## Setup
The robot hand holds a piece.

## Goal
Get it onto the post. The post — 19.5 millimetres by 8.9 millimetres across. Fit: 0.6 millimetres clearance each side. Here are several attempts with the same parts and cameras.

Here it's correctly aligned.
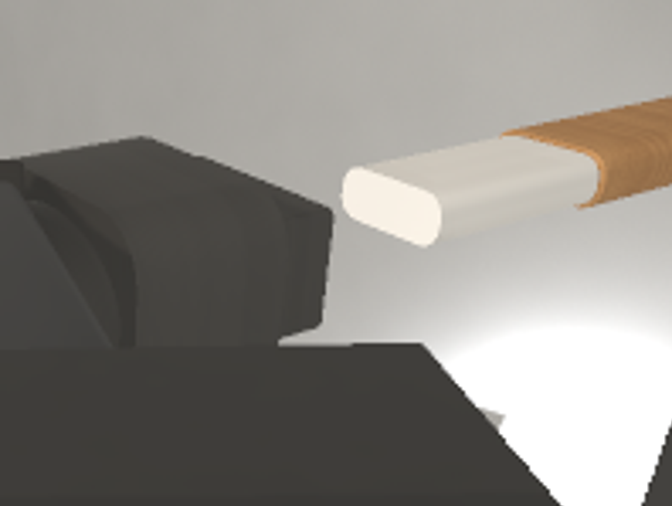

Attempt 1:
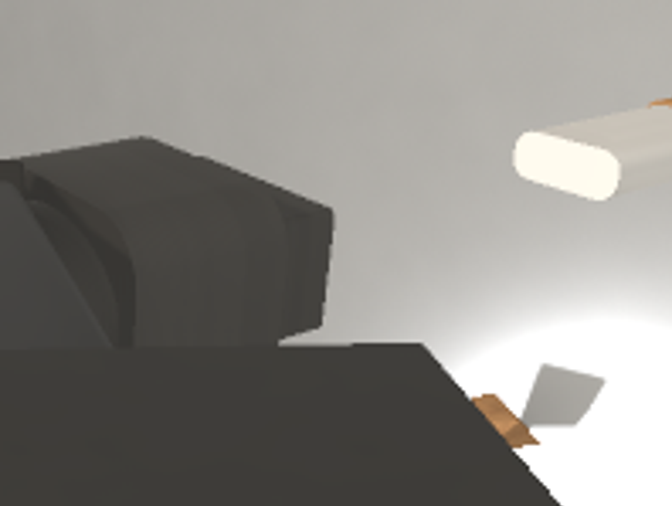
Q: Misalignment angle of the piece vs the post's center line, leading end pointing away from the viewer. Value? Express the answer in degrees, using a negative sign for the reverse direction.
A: 0
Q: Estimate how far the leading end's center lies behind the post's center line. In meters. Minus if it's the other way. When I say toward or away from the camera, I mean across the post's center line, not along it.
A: 0.000
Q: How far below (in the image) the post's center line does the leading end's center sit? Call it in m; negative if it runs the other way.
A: 0.000
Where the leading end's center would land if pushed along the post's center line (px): [564, 165]
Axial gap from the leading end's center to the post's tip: 0.069 m

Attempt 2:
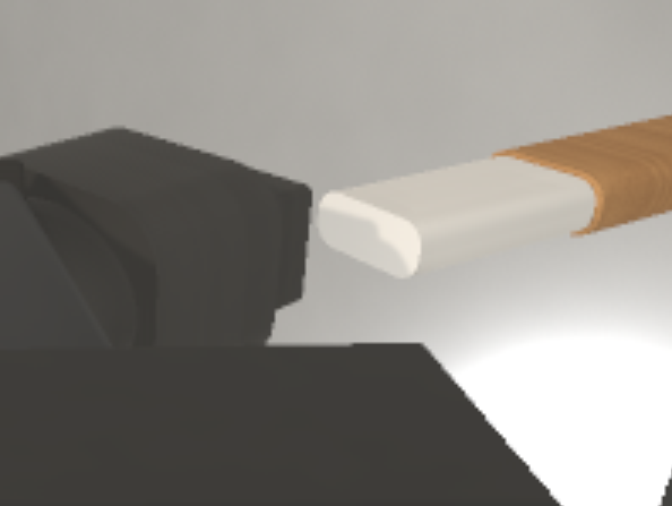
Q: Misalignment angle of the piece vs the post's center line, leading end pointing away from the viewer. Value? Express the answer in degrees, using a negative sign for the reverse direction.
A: 9
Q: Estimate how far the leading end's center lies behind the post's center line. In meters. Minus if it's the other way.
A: 0.012
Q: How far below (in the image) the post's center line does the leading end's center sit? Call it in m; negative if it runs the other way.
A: -0.007
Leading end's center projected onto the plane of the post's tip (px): [301, 202]
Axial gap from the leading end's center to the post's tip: 0.014 m

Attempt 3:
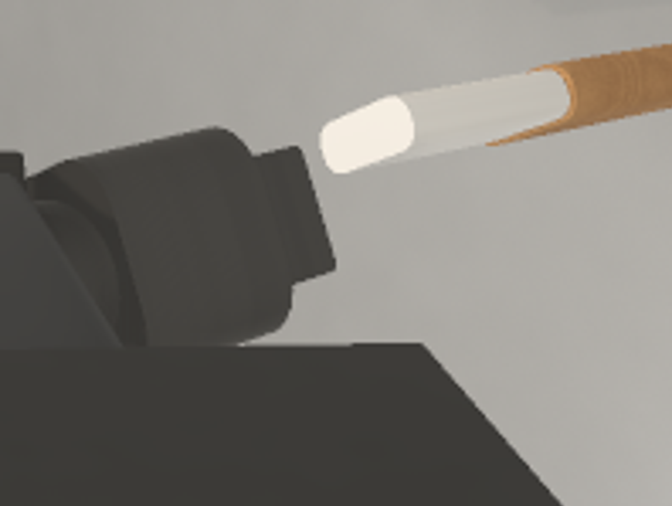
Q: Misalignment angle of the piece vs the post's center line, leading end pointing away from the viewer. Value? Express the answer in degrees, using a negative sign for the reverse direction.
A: 0
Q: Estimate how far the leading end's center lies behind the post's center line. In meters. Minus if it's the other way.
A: -0.002
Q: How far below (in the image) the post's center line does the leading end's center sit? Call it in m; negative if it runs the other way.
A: 0.010
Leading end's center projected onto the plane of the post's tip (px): [386, 194]
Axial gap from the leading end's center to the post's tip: 0.028 m

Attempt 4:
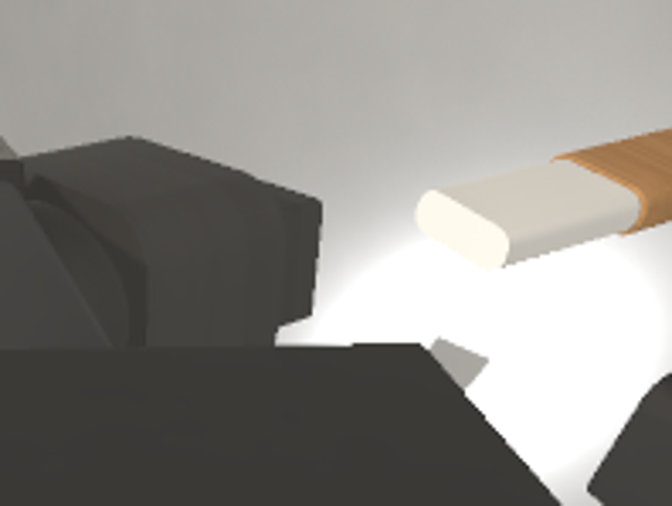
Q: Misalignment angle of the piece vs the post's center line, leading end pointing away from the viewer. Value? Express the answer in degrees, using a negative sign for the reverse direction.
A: 4
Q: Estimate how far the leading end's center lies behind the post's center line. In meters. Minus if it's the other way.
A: -0.008
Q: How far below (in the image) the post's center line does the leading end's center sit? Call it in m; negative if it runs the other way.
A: -0.009
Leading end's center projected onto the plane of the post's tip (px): [485, 173]
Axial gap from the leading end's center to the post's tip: 0.054 m

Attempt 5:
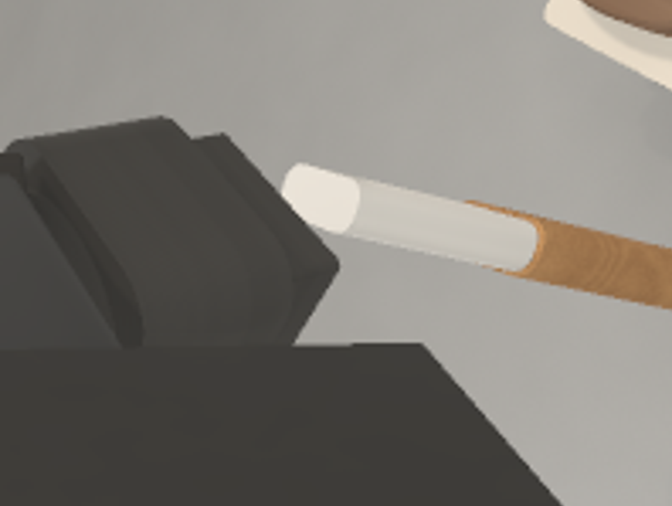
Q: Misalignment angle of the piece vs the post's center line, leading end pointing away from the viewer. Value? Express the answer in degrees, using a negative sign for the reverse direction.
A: 8
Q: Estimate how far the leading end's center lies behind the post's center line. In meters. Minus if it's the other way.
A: -0.011
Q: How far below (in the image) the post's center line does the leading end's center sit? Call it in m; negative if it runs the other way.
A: 0.008
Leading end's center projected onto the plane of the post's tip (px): [351, 256]
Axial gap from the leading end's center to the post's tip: 0.017 m

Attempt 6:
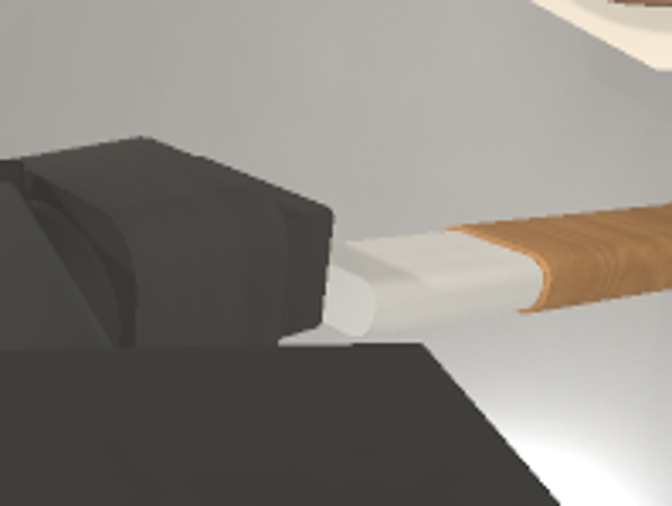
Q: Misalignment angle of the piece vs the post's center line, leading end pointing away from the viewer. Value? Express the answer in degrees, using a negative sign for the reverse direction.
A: -3
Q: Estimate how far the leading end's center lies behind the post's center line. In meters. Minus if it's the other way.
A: 0.003
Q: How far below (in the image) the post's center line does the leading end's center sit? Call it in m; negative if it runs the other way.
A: -0.009
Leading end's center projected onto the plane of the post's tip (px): [299, 233]
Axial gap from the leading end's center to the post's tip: 0.009 m

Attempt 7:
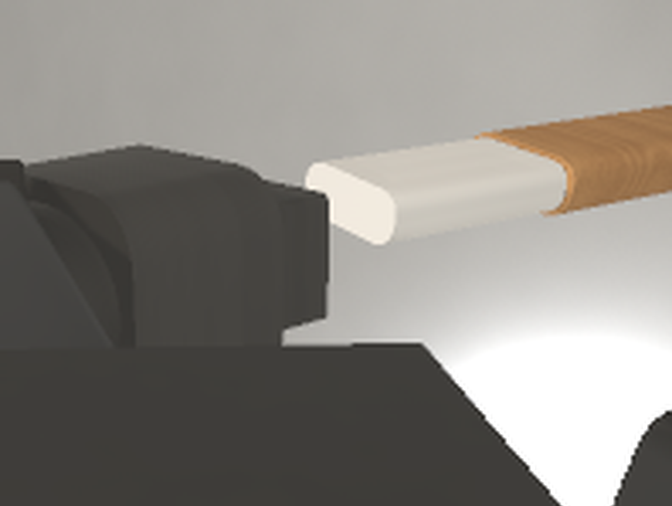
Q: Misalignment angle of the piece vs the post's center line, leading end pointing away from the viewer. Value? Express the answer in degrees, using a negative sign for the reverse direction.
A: 2
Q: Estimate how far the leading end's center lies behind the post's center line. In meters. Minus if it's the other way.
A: -0.003
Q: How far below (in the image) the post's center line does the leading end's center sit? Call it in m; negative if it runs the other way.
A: 0.003
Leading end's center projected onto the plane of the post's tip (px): [362, 217]
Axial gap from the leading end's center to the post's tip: 0.020 m
